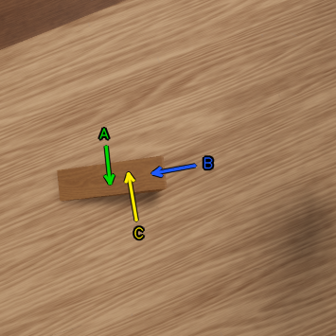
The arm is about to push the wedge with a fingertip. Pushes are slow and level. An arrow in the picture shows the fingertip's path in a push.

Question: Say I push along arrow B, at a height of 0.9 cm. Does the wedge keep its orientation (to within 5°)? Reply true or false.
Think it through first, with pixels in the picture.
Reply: The push goes from (194, 165) to (153, 173).
In the picture, it goes mostly left.
The center of mass is at (123, 178).
The push's line passes through the center of mass.
Pushing left, through the center of mass, slides it with almost no turn.
Answer: true
